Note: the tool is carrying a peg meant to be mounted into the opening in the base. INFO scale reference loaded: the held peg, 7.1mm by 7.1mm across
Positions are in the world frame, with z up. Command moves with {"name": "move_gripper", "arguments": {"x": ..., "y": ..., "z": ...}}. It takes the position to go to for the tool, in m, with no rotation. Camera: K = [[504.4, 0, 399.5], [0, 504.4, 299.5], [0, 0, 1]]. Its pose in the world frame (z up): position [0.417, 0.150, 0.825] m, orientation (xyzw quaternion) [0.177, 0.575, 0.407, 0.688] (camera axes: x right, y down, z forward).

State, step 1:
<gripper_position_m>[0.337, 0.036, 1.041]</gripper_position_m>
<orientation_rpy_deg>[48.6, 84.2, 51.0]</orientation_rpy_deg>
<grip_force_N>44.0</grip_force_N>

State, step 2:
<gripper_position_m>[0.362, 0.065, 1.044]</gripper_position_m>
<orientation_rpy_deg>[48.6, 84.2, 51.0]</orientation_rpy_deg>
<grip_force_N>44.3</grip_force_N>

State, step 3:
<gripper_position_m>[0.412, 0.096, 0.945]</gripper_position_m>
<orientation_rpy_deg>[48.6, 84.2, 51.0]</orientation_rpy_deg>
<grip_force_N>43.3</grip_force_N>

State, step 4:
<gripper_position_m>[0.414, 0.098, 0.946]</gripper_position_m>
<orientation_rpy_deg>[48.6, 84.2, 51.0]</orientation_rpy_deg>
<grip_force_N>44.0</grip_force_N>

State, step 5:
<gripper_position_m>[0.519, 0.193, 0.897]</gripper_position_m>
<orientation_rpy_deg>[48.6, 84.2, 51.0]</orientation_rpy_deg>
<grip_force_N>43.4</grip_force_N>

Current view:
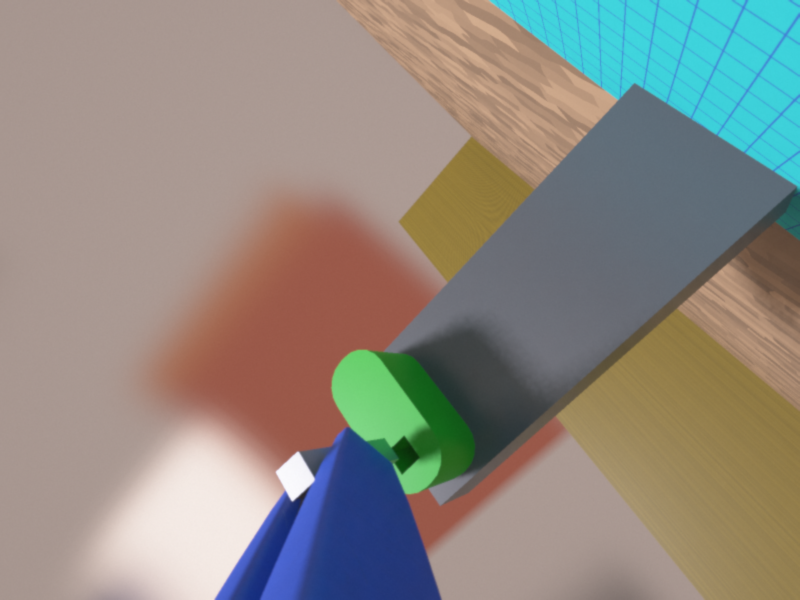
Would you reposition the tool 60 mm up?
{"name": "move_gripper", "arguments": {"x": 0.519, "y": 0.193, "z": 0.957}}

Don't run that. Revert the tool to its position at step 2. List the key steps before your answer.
Now at [0.519, 0.193, 0.897]
Move by [-0.157, -0.128, 0.147]
x: 0.519 - 0.157 = 0.362
y: 0.193 - 0.128 = 0.065
z: 0.897 + 0.147 = 1.044
Final answer: {"name": "move_gripper", "arguments": {"x": 0.362, "y": 0.065, "z": 1.044}}

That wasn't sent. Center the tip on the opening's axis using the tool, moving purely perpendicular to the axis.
{"name": "move_gripper", "arguments": {"x": 0.518, "y": 0.194, "z": 0.895}}
